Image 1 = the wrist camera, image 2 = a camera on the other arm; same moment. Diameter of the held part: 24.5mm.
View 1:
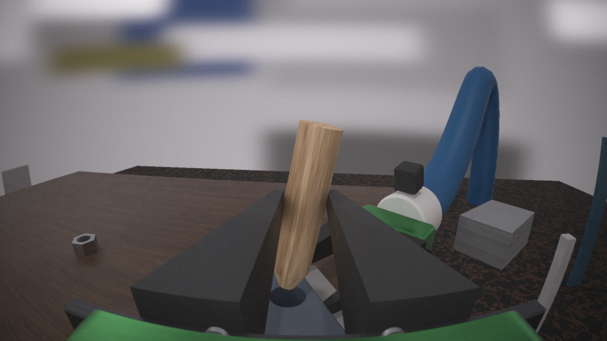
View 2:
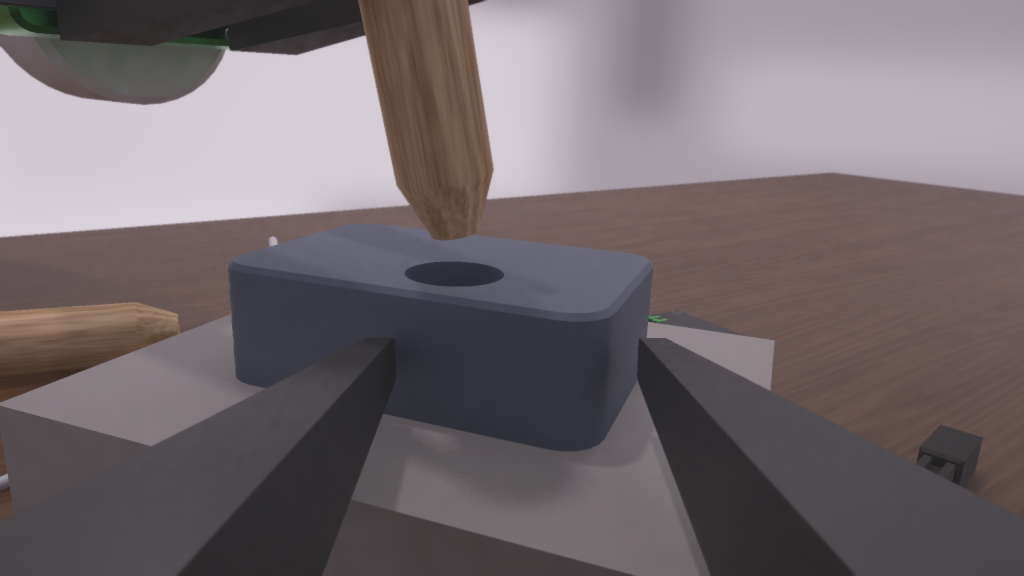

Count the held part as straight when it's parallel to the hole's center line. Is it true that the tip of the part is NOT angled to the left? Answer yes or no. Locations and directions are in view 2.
yes
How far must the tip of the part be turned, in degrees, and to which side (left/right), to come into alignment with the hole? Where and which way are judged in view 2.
10.7 degrees, left
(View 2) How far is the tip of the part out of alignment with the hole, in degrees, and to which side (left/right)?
10.7 degrees, right
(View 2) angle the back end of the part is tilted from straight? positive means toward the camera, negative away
+4.8°
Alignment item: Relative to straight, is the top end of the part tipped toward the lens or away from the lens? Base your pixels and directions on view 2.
The top end is tipped 4.8° toward the lens.
